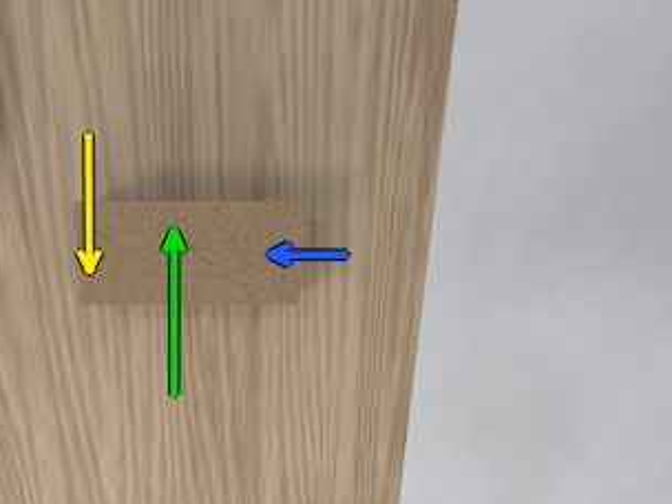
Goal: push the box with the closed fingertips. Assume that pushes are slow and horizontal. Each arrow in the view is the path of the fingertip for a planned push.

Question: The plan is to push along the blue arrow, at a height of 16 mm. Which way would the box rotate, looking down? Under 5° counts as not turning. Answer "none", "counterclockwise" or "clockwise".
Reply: none
